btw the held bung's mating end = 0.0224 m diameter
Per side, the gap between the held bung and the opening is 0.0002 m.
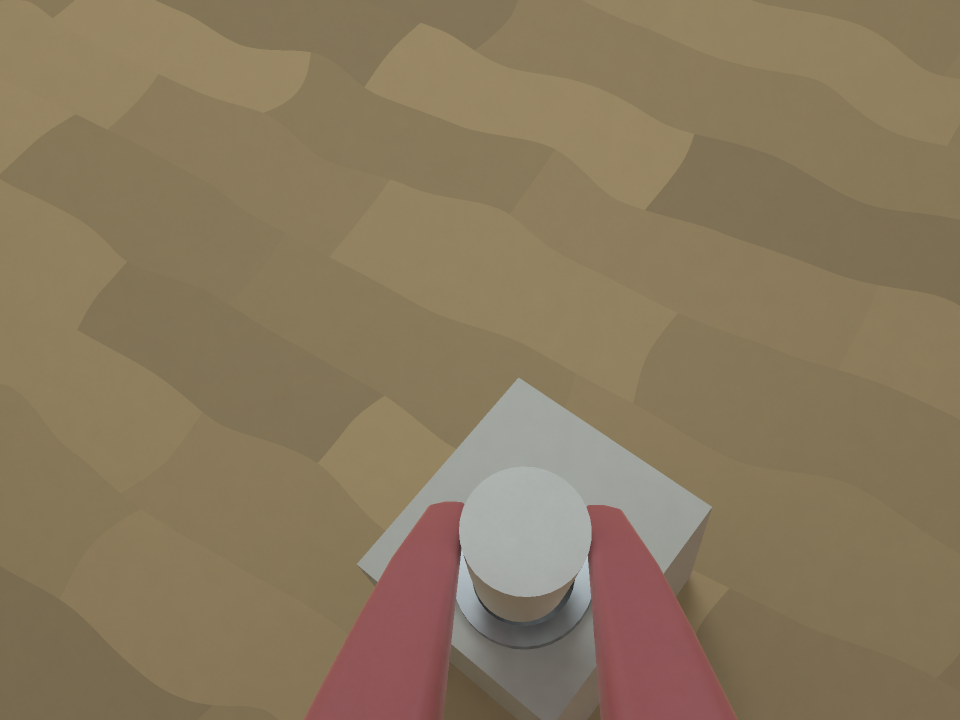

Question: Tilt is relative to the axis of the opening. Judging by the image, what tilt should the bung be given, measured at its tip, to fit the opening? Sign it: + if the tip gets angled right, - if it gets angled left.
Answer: 5°

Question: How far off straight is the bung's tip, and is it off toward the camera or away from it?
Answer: 5°, away from the camera

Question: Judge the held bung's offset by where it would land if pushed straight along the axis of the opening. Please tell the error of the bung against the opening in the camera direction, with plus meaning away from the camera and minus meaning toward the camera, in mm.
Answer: -1.9 mm
